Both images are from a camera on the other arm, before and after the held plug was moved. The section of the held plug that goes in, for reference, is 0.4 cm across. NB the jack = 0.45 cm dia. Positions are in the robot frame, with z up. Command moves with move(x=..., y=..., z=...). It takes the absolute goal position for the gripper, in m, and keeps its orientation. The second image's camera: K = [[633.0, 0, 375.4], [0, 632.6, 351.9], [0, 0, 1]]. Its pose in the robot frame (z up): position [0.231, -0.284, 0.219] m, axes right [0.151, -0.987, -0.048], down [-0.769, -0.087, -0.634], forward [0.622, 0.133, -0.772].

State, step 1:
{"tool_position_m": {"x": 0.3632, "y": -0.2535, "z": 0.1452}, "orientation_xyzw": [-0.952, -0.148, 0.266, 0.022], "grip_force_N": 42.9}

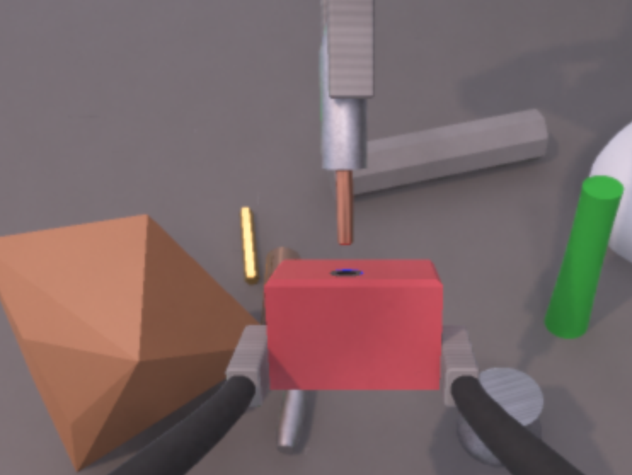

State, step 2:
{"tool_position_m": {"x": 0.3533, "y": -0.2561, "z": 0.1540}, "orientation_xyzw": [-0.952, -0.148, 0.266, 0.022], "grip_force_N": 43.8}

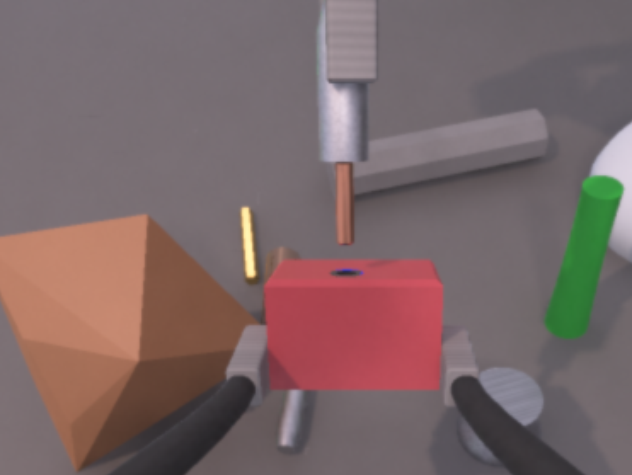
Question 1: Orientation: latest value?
[-0.952, -0.148, 0.266, 0.022]

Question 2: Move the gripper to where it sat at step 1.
move(x=0.3632, y=-0.2535, z=0.1452)

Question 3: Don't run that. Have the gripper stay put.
move(x=0.3533, y=-0.2561, z=0.1540)
